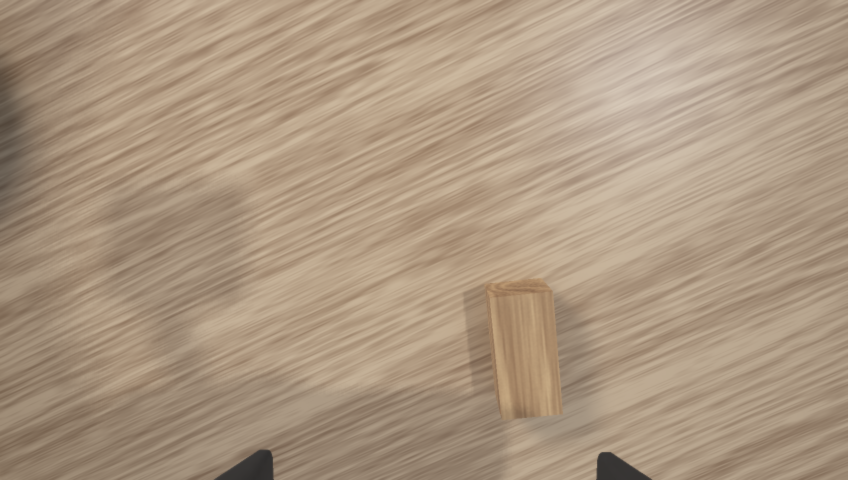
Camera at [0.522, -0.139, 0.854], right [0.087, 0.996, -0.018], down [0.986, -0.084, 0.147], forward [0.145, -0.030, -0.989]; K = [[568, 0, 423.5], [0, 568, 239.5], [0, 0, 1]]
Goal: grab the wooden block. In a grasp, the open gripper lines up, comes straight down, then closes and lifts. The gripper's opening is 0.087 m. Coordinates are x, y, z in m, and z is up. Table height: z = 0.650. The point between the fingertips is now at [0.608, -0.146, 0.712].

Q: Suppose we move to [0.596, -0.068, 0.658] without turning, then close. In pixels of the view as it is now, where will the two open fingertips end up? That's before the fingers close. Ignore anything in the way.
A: [527, 344] and [773, 345]

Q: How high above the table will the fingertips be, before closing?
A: 0.008 m

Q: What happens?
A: A finger hits the wooden block on the way in.

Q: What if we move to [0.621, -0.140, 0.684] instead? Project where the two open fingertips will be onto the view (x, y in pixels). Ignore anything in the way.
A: [323, 463] and [594, 465]

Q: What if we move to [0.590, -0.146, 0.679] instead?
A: [295, 367] and [564, 369]
